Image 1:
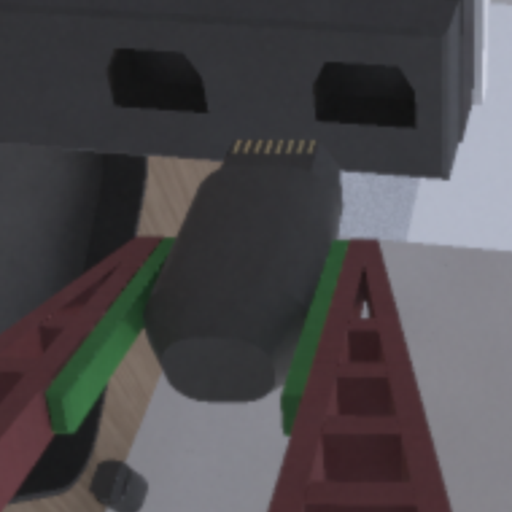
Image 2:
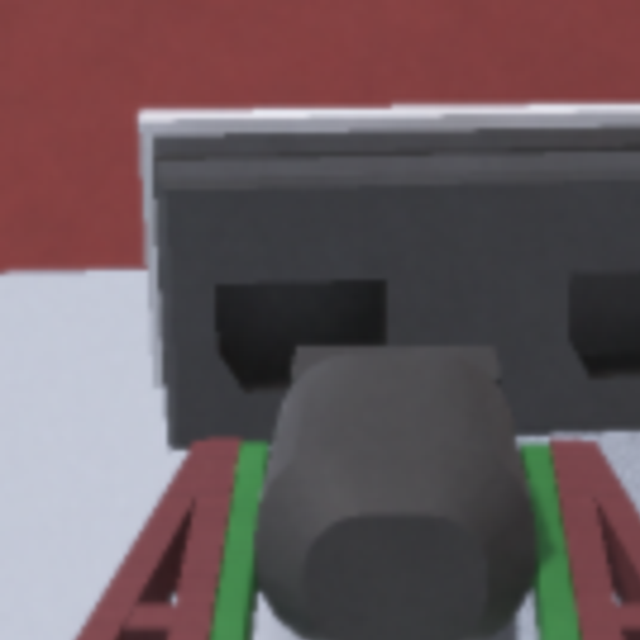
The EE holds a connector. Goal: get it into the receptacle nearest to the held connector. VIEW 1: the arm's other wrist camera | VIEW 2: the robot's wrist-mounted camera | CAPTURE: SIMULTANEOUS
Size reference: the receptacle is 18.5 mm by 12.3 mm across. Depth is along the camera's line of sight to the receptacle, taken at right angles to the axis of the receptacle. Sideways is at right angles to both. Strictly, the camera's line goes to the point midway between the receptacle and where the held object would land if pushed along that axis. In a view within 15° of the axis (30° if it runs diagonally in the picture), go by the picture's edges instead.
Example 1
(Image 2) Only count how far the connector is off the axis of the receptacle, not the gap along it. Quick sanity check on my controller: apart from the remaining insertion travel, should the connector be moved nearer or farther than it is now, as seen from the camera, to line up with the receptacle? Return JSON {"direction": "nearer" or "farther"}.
{"direction": "nearer"}

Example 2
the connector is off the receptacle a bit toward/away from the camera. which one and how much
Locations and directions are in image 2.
away, 2.5 mm

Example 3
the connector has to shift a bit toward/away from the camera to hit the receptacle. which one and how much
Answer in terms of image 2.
toward, 2.5 mm

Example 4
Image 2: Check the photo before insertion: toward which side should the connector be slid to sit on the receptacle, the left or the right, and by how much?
The left, 6.4 mm

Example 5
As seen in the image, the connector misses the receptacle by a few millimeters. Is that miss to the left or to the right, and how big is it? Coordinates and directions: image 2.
To the right, 6.4 mm

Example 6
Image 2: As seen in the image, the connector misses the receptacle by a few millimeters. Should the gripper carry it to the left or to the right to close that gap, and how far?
To the left, 6.4 mm

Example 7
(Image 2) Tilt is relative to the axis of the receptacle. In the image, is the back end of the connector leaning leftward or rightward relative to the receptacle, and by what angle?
Leftward, 7°
